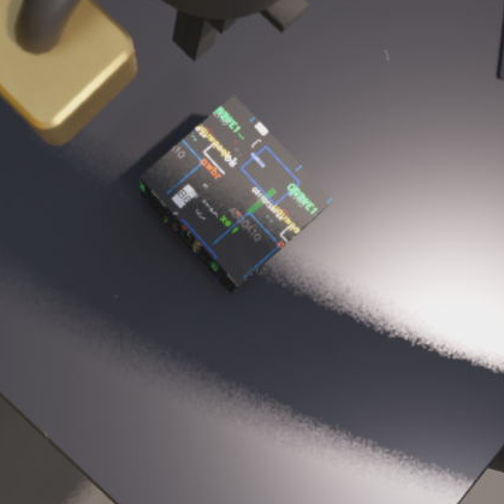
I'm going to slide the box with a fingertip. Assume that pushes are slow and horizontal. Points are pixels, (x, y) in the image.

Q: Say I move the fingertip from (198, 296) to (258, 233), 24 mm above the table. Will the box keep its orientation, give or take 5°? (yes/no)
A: no
